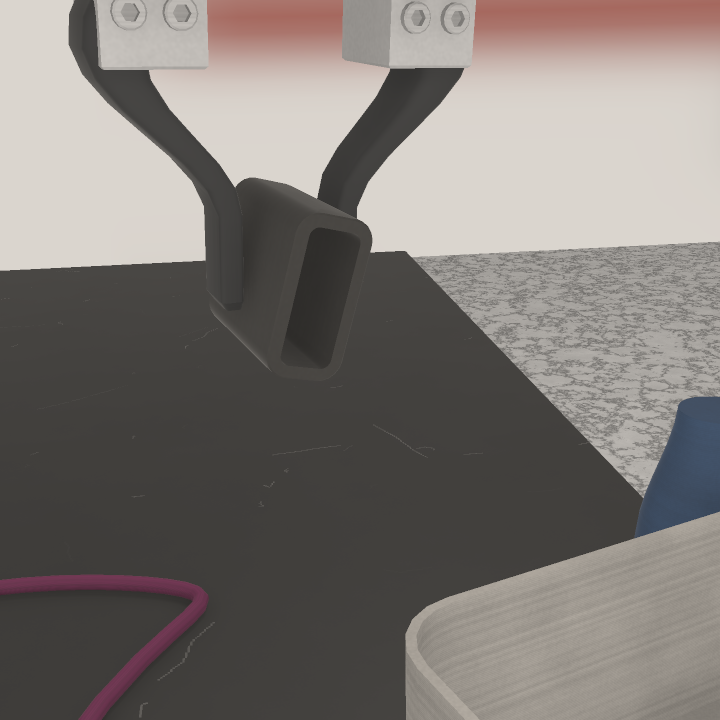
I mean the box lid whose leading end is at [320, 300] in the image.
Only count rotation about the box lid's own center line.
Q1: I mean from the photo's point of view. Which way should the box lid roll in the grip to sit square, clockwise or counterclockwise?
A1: Counterclockwise
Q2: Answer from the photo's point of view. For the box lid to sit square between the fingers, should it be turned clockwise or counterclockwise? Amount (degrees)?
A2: Counterclockwise, 14°
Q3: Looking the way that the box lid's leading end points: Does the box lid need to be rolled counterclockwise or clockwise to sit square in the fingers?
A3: Clockwise
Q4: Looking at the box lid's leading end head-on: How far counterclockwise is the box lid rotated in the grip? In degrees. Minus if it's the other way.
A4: -14
